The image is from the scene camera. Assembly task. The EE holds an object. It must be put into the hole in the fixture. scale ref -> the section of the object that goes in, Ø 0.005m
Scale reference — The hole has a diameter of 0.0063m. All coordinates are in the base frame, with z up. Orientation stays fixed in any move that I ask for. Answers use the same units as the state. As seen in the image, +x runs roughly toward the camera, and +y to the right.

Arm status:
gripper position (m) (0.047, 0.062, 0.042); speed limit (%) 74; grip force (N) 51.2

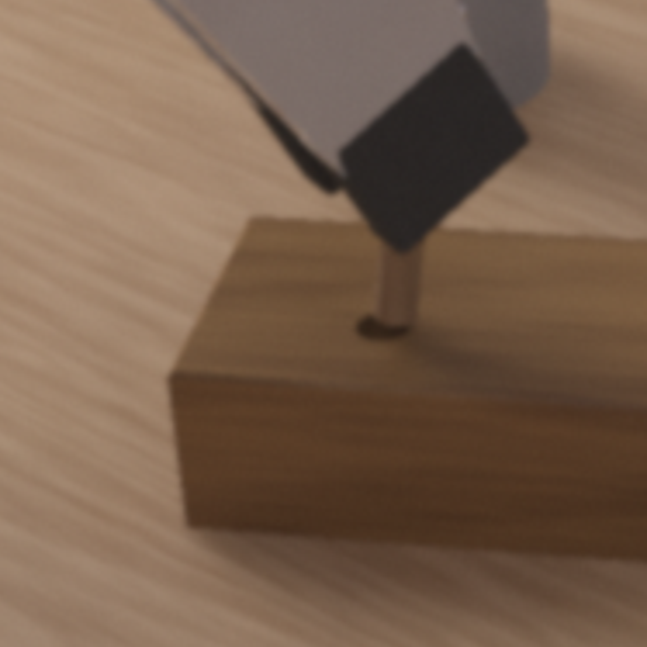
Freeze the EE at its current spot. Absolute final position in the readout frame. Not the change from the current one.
(0.047, 0.062, 0.042)
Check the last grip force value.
51.2 N
